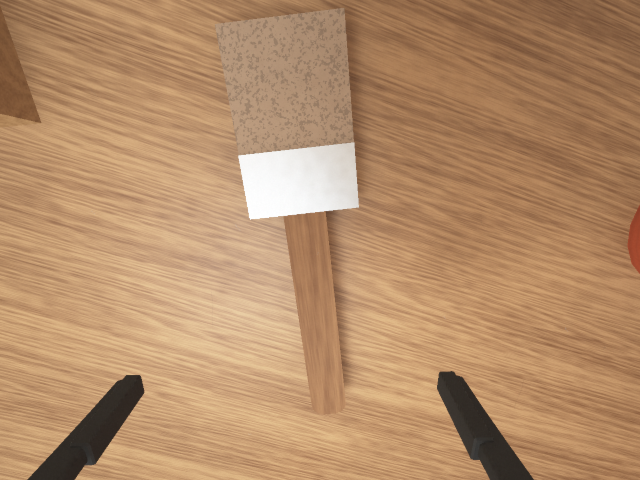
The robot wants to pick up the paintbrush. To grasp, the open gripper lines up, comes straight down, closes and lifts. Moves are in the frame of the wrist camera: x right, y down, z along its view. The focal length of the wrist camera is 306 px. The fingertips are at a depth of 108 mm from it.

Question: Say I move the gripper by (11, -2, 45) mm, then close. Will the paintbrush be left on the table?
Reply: No

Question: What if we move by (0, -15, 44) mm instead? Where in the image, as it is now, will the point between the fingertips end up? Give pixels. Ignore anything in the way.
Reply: (299, 310)

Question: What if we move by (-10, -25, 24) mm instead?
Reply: (274, 297)

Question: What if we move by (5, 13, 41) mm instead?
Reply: (309, 370)

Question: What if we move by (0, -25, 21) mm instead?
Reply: (295, 300)
